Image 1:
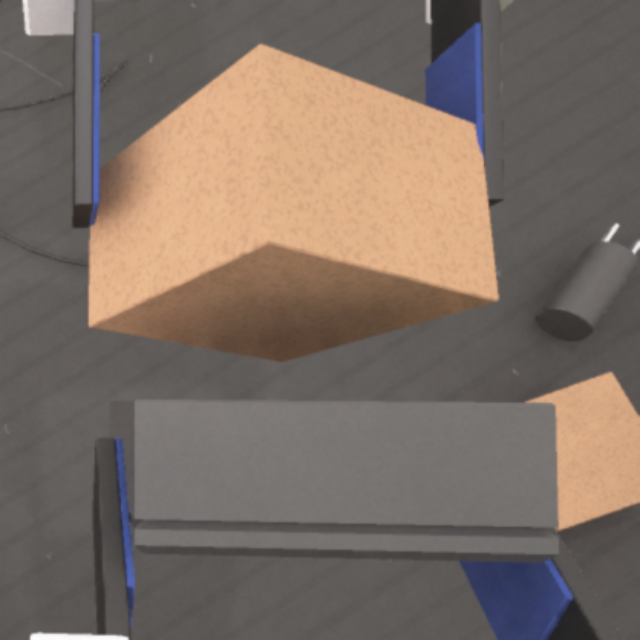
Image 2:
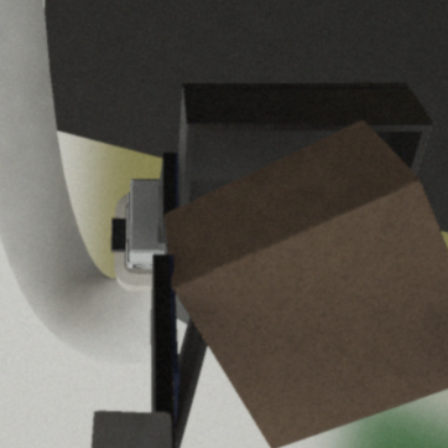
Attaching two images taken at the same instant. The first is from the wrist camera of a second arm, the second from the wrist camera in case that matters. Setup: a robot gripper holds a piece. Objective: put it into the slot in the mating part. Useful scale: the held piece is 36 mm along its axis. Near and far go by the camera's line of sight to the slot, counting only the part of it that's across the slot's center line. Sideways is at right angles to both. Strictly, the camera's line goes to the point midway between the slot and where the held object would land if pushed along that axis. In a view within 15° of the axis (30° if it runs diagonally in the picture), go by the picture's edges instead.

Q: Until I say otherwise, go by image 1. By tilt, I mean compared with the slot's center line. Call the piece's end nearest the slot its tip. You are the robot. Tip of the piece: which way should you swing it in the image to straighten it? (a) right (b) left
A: b
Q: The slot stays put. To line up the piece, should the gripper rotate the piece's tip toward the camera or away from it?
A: Rotate the tip 11.3° away from the camera.
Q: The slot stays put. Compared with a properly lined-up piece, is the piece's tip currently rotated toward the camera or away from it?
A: The tip is rotated 11.3° toward the camera.
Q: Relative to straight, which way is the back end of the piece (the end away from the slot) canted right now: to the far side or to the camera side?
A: Far side
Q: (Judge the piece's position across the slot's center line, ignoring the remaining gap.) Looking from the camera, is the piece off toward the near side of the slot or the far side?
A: Far side
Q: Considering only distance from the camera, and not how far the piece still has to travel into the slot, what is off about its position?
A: It is too far from the camera
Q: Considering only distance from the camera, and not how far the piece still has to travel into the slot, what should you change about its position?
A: Move it closer to the camera
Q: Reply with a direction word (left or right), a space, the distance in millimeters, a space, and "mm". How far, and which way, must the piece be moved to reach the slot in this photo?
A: right 1.4 mm
